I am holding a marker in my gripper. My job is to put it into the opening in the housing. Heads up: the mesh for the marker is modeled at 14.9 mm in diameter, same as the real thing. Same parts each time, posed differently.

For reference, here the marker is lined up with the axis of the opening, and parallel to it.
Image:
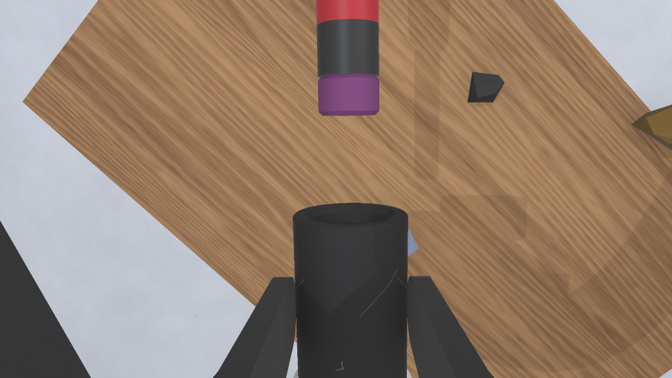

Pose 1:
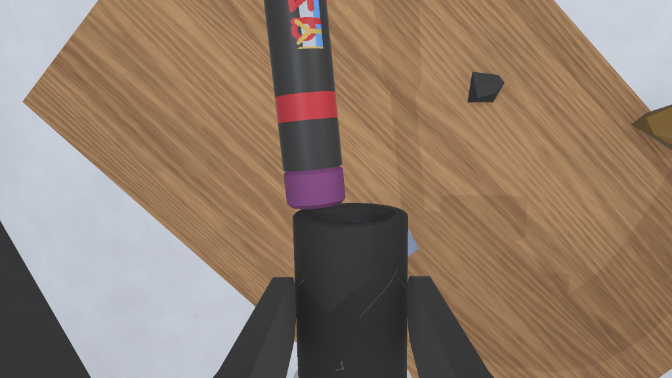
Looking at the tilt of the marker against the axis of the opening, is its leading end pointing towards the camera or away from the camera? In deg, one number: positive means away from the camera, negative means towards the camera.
-1
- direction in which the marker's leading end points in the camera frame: [0.10, 0.99, 0.13]

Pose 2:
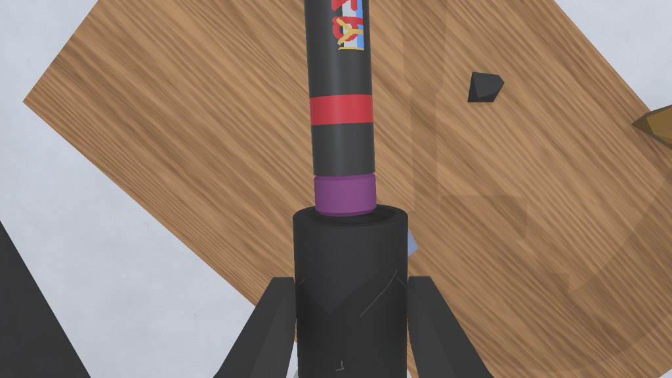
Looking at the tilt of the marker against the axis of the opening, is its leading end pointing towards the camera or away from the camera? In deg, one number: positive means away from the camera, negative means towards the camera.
-2
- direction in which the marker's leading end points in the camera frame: [0.05, 0.99, 0.13]

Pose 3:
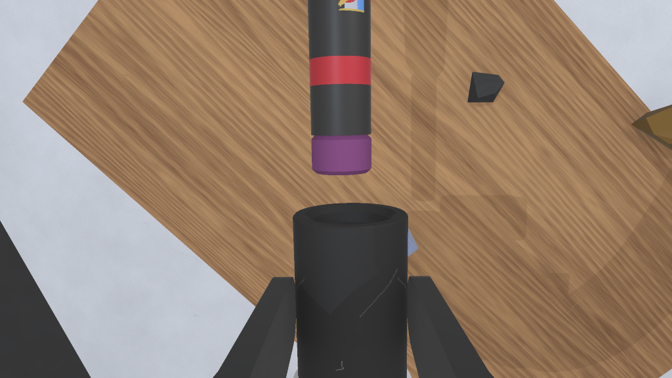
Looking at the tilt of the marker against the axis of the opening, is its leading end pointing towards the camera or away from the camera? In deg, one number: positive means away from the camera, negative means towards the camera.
0
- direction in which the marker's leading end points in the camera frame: [0.02, 0.99, 0.16]

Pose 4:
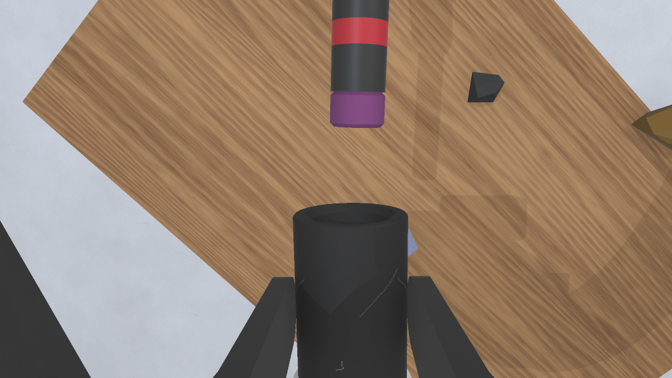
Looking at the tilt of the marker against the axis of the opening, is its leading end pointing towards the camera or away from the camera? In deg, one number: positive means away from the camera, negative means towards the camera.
2
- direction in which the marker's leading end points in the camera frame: [-0.02, 0.98, 0.19]

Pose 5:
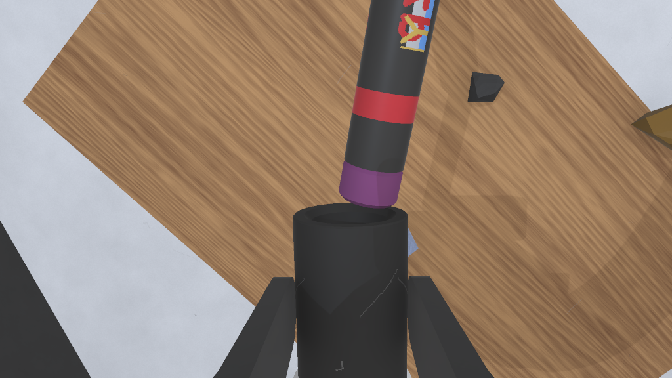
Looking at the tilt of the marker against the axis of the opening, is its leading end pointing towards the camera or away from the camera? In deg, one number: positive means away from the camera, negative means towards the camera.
8
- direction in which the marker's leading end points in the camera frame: [-0.16, 0.94, 0.30]

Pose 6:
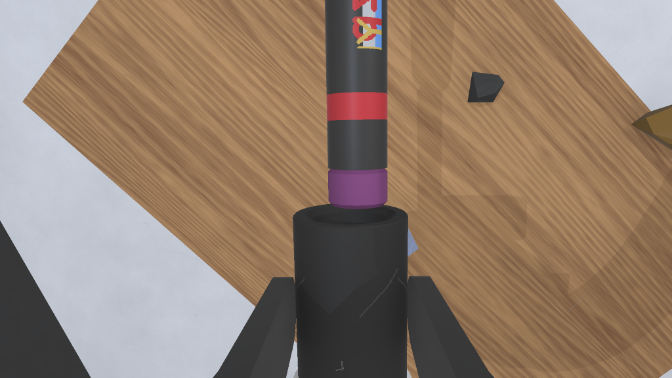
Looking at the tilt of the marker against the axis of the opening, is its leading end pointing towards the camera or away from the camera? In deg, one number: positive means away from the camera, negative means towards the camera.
-1
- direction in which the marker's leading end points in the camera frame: [0.02, 0.99, 0.14]

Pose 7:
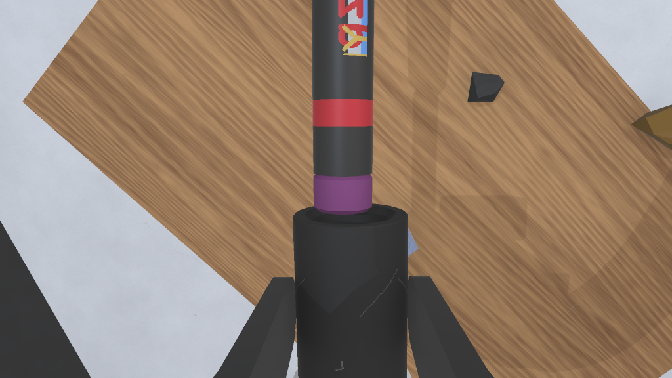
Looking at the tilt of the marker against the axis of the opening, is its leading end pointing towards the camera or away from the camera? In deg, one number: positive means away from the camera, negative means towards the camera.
0
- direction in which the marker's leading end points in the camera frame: [0.00, 0.99, 0.16]
